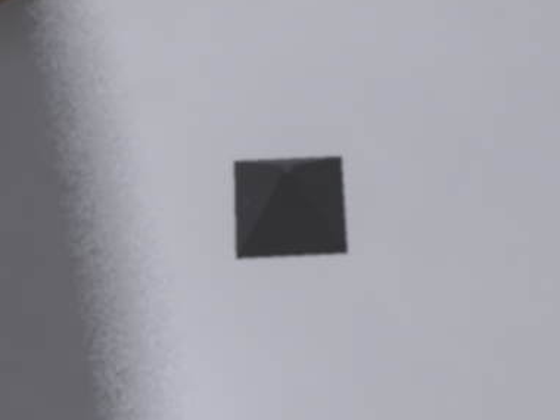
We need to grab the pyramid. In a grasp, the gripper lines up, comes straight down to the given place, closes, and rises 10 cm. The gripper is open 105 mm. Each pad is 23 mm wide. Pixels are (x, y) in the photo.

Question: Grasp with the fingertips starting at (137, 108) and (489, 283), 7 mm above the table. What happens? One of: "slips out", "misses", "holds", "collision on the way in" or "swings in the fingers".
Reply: slips out
